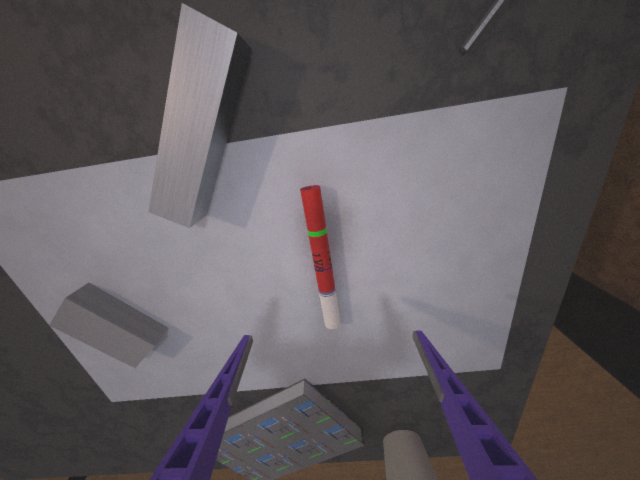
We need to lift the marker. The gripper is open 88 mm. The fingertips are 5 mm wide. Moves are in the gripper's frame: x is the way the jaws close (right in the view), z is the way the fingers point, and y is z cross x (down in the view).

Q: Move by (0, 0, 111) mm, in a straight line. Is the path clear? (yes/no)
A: no

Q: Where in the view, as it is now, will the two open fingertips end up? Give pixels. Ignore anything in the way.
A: (283, 248) and (373, 244)

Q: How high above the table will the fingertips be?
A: -14 mm

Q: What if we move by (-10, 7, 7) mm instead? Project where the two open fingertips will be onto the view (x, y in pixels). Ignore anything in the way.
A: (241, 338) and (390, 334)

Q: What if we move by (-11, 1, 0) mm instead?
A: (234, 339) and (392, 335)
